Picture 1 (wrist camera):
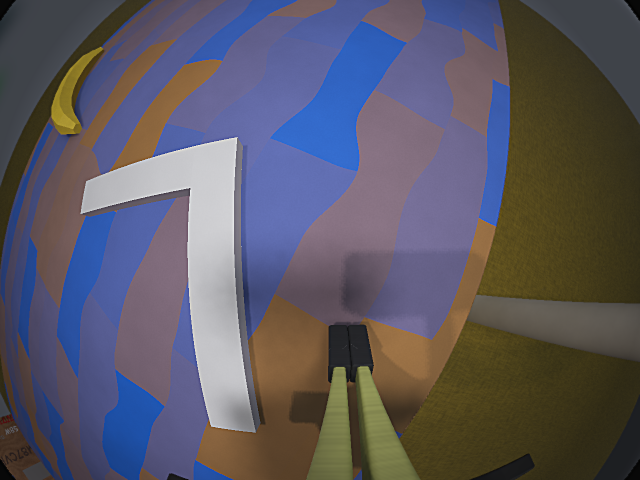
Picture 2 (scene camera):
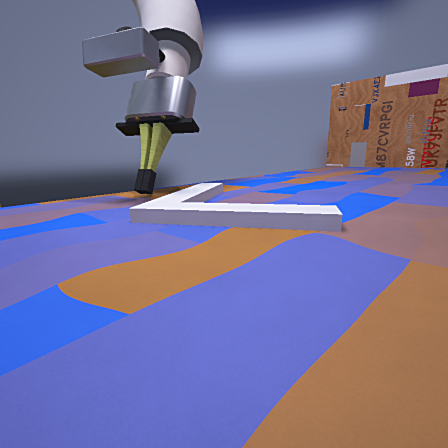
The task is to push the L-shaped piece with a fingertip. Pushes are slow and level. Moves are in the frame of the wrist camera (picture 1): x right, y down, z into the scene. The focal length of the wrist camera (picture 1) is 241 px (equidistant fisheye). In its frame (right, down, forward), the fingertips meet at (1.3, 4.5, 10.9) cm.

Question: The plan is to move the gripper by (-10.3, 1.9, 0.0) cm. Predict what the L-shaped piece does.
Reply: It slides, and turns clockwise by about 30° (seen from above).
